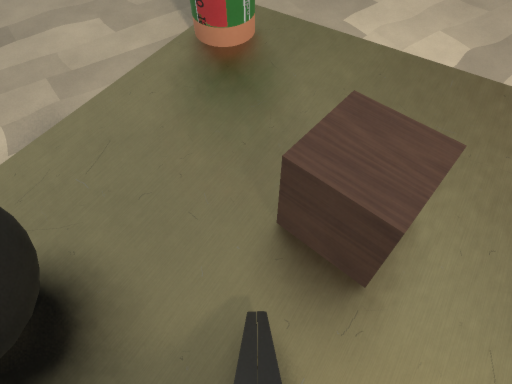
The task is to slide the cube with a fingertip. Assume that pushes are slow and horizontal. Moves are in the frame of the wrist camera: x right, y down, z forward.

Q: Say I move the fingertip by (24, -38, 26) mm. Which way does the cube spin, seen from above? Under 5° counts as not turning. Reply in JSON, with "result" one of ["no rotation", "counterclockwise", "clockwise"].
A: {"result": "clockwise"}

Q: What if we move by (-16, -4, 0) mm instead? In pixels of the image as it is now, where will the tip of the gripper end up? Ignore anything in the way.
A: (213, 308)
